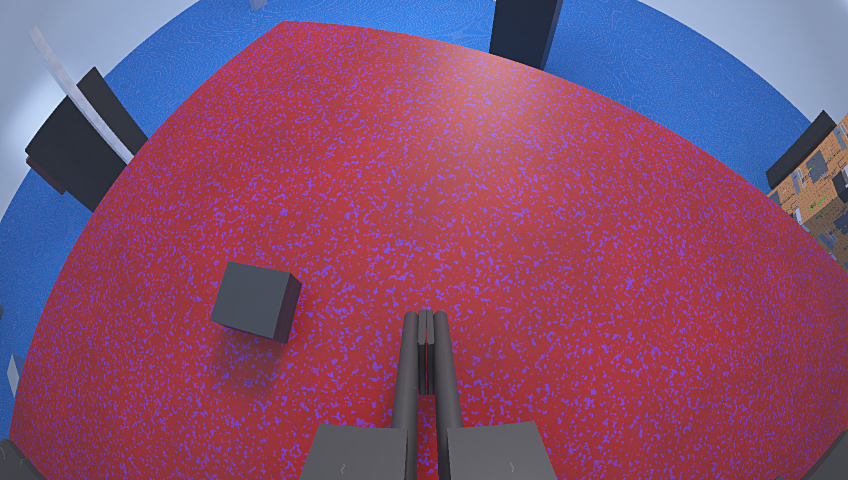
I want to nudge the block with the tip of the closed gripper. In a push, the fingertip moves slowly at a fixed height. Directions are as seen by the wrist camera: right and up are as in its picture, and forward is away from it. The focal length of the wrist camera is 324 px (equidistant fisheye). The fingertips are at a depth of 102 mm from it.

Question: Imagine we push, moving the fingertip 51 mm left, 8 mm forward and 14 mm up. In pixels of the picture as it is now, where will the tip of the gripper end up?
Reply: [284, 285]

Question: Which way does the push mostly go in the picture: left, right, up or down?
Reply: left

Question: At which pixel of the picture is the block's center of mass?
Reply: [255, 302]

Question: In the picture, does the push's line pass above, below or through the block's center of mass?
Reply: Above it

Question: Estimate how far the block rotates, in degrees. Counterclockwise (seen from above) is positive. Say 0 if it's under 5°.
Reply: 9
